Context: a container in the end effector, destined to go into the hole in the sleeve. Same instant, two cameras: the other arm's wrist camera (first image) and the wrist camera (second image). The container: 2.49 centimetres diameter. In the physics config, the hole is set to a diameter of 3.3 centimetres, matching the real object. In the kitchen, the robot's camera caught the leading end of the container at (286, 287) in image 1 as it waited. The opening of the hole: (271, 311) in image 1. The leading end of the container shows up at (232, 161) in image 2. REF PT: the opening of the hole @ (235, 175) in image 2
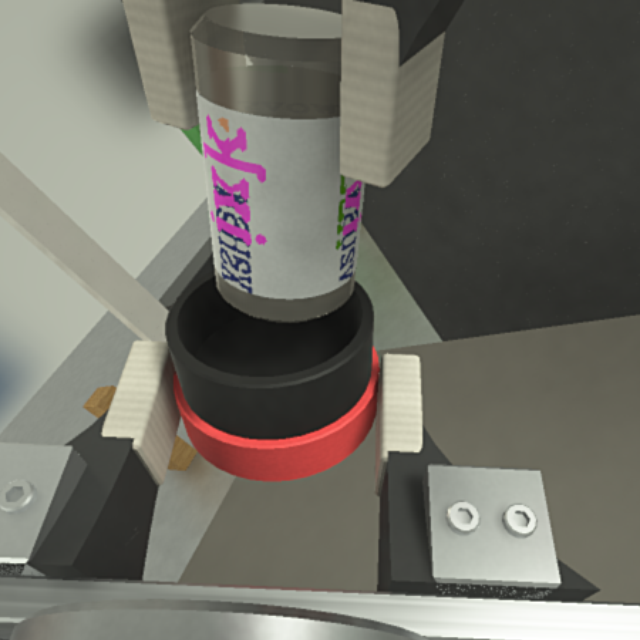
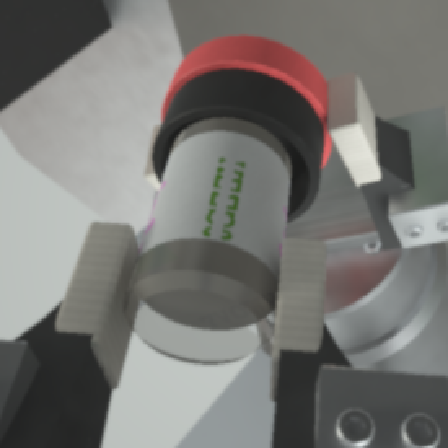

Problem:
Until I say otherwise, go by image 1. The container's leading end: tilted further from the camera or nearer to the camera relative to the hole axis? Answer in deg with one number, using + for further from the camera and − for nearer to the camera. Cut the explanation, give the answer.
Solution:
-1
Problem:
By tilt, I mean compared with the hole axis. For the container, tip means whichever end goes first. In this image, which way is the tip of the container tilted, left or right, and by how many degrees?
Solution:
Left, 5 degrees
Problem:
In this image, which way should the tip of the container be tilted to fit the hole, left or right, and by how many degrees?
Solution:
Right, 5 degrees
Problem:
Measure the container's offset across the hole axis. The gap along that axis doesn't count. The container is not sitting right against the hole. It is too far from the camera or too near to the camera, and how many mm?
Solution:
Too far from the camera, by 4.8 mm.
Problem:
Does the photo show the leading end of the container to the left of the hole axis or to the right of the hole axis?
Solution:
right
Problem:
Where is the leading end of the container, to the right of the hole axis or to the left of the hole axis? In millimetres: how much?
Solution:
right, 3.2 mm
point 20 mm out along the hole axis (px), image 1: (258, 209)
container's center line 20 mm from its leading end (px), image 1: (286, 184)
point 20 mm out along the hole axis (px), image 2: (216, 245)
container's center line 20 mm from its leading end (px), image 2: (218, 229)
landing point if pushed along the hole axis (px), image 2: (233, 156)
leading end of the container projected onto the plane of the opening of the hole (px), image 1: (287, 294)
